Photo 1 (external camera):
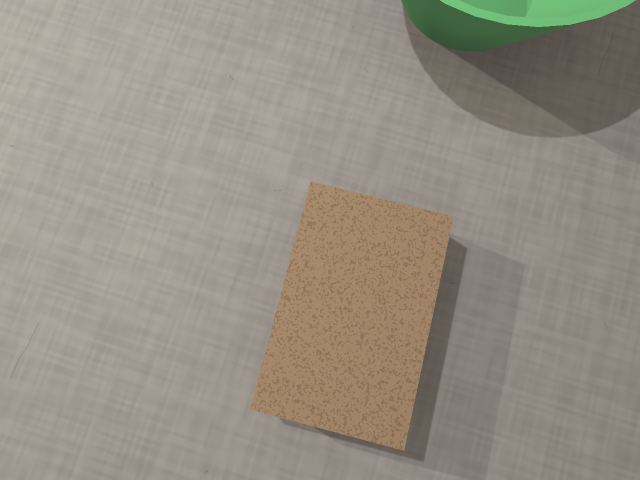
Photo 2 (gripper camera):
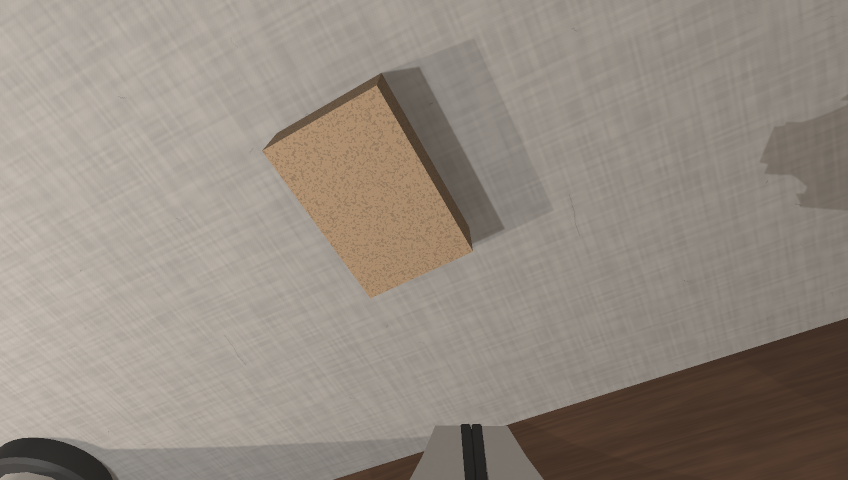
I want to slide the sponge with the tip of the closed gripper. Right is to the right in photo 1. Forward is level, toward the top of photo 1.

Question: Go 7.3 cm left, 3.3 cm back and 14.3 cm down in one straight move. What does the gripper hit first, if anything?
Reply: Nothing
